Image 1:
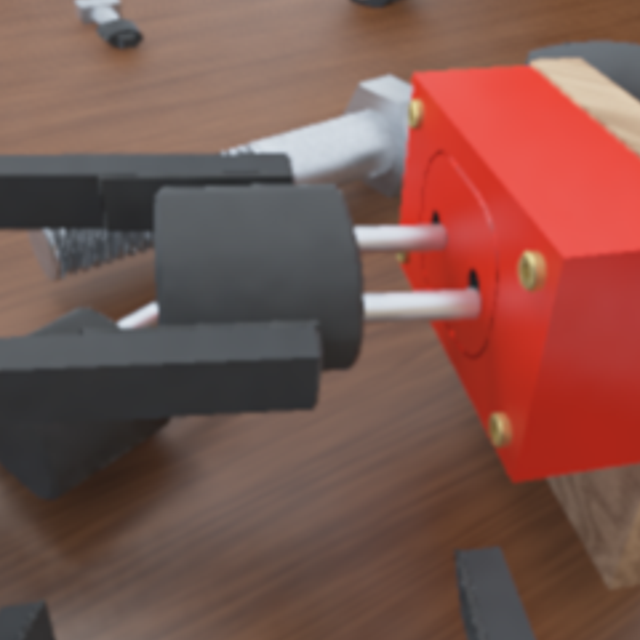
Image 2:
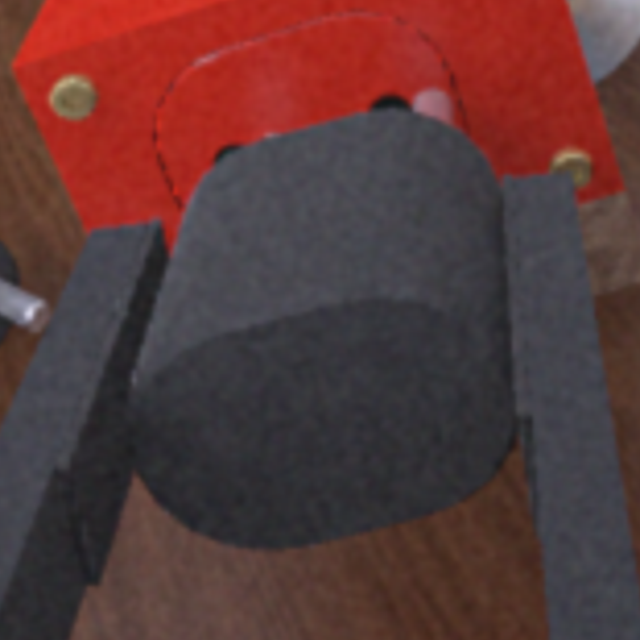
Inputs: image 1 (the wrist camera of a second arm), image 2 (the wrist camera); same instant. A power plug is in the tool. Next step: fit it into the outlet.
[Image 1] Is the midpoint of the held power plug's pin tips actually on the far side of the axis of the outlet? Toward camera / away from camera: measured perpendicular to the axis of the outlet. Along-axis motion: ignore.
No
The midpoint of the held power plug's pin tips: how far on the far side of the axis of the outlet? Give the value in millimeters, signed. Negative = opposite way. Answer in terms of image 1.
-4.5
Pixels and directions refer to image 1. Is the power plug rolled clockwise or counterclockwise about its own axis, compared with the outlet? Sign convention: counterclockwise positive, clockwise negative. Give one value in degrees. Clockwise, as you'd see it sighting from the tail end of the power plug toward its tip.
-1
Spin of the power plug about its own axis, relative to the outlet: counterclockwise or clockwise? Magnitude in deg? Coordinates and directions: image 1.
1° clockwise
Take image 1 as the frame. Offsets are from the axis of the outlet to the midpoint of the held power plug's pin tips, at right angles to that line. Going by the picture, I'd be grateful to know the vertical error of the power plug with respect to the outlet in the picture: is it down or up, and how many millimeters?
Down, 2.7 mm
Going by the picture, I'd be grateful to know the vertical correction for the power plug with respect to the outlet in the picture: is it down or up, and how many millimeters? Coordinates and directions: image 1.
Up, 2.7 mm
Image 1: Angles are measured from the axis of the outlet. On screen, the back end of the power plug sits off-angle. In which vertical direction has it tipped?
Up
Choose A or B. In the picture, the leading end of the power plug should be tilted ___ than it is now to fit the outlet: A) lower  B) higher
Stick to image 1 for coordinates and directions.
B
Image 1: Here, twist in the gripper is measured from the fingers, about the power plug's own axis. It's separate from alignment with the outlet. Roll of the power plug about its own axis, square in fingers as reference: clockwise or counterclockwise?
Counterclockwise
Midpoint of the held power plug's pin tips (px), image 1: (460, 269)
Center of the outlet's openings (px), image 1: (453, 253)
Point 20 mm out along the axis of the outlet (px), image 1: (335, 265)
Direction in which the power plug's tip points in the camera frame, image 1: [0.99, -0.05, 0.14]
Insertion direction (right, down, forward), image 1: [0.98, -0.11, 0.17]
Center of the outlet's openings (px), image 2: (313, 138)
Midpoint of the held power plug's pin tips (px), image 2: (354, 126)
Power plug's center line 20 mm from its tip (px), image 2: (343, 228)
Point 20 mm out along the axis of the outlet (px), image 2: (308, 243)
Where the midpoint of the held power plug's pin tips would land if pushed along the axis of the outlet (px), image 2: (354, 122)
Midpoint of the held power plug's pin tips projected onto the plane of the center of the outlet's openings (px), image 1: (464, 268)
